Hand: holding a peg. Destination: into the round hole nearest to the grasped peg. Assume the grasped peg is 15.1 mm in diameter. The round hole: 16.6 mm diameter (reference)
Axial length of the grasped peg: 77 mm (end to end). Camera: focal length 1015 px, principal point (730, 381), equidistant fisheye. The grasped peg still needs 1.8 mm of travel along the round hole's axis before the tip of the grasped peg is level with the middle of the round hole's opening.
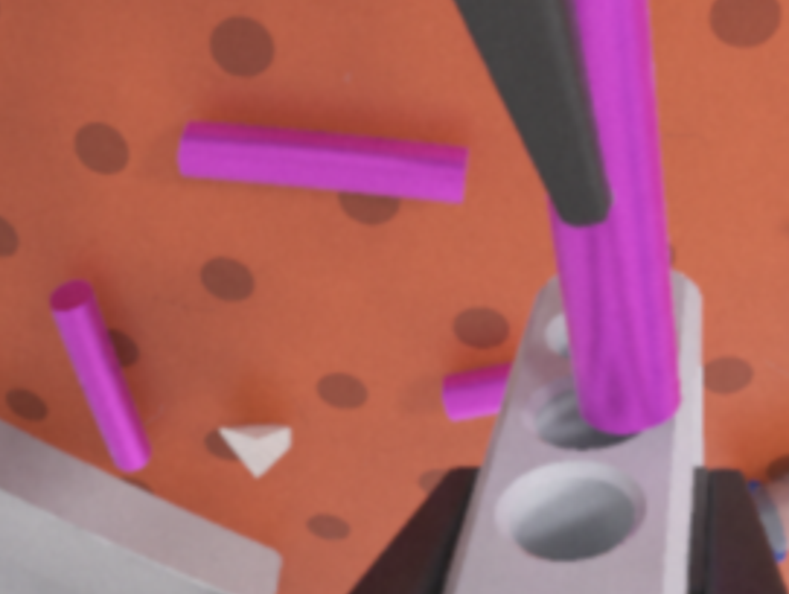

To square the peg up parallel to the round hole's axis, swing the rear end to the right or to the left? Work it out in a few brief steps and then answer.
Tip at (630, 402)
50 mm back along its center line: (590, 62)
If it were straight, that would be at (610, 62)
The difference has a component of 19.9 px to the left
At about 8.27 px/mm, that's 19.9 / 8.27 = 2.4 mm
Its rear end leans asin(2.4 / 50) = 3° that way, so its tip points to the right
=> Right
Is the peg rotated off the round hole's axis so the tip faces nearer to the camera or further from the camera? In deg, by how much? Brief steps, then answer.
Tip at (630, 402)
50 mm back along its center line: (590, 62)
If it were straight, that would be at (610, 62)
The difference has a component of 1.8 px further from the camera
At about 2.24 px/mm, that's 1.8 / 2.24 = 0.8 mm
Its rear end leans asin(0.8 / 50) = 1° that way, so its tip points nearer to the camera
=> Nearer, 1°
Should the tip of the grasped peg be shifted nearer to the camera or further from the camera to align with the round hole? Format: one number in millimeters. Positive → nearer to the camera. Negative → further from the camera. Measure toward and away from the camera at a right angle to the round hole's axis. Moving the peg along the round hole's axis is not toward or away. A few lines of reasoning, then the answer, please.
Tip at (630, 402), round hole at (589, 409)
Gap along the axis ≈ 1.8 mm
Pushed straight in, it lands at (631, 412)
Its miss has a component of 6.4 px nearer to the camera
Scale that way ≈ 4.0 px/mm
Offset = 6.4 / 4.0 = 1.6 mm
=> -1.6
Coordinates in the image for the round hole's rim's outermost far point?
(587, 377)
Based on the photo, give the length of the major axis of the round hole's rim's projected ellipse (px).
113 px
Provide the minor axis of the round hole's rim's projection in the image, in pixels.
66 px
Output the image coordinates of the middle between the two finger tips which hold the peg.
(602, 180)
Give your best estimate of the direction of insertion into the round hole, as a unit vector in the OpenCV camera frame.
[0.00, 0.83, 0.56]
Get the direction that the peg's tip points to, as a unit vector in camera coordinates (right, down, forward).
[0.05, 0.83, 0.55]
